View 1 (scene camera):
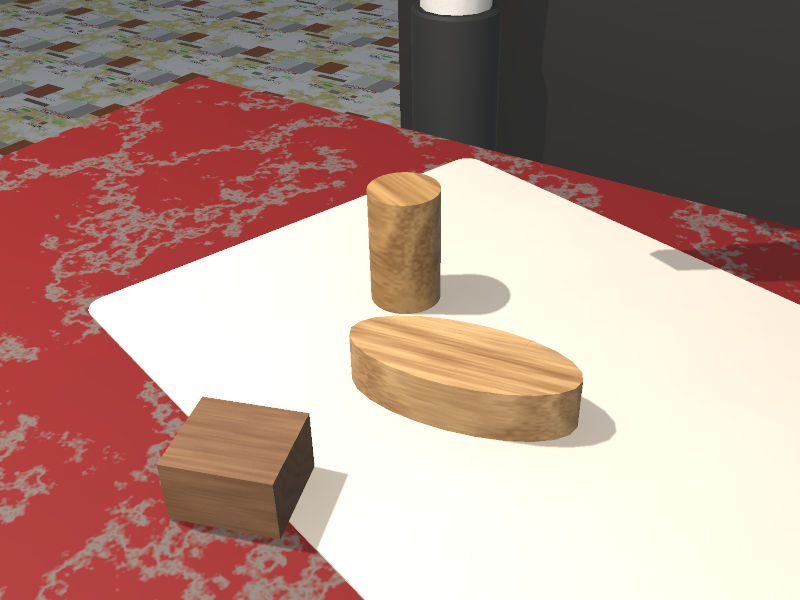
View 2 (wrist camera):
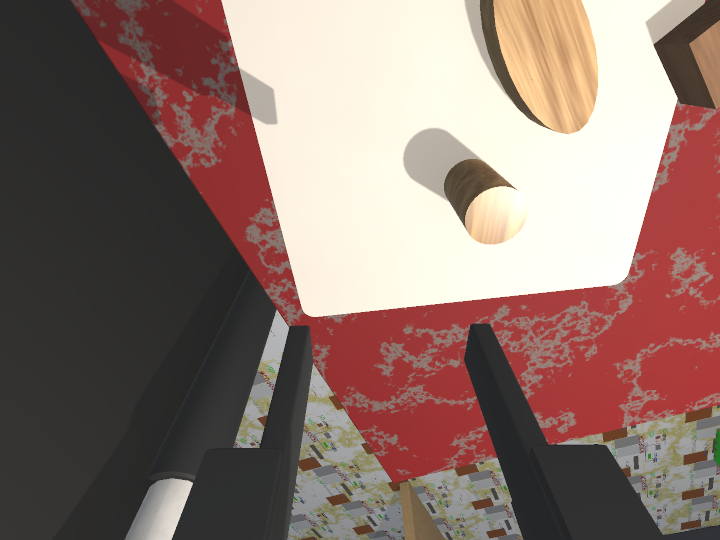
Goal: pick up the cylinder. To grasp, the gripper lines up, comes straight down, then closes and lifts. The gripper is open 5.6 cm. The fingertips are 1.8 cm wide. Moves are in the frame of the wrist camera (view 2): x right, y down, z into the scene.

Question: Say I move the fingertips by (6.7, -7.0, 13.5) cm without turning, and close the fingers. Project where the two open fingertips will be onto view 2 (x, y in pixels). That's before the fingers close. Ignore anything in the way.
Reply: (427, 209) and (504, 208)

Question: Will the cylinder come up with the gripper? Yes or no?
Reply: Yes
